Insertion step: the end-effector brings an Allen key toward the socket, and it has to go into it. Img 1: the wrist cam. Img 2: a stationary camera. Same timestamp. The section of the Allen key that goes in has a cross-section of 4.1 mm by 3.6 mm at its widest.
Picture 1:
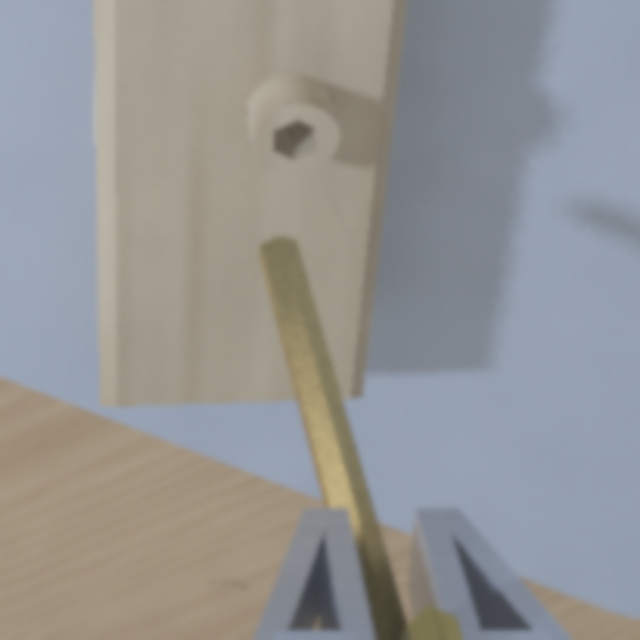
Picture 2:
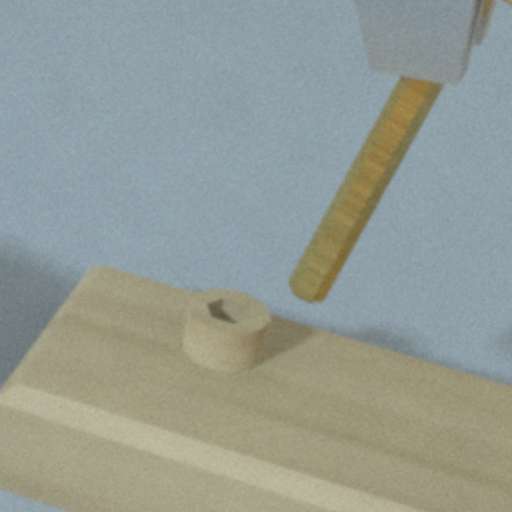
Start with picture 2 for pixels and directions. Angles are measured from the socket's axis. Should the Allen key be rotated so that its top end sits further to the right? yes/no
no
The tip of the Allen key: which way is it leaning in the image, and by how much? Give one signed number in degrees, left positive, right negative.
16.1°
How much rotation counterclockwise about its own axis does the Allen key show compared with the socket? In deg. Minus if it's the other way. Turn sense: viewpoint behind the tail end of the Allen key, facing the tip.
0.0
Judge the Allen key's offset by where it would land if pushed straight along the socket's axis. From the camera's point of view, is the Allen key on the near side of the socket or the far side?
The near side.
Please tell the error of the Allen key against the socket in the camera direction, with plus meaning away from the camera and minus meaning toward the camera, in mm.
-3.7 mm
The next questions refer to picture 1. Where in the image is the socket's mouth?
[295, 140]
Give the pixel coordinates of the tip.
[276, 245]
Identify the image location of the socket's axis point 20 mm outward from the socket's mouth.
[328, 288]
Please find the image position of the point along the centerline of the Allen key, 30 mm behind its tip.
[364, 563]
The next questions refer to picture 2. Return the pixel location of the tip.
[304, 293]
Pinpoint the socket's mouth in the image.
[229, 310]
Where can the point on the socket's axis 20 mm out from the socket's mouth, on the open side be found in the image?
[257, 146]
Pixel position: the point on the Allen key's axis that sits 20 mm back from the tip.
[392, 134]
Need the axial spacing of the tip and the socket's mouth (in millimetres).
6.1 mm
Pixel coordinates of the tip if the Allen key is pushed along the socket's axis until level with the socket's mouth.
[295, 342]
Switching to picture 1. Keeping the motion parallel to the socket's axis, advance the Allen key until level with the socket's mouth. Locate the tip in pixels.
[269, 203]
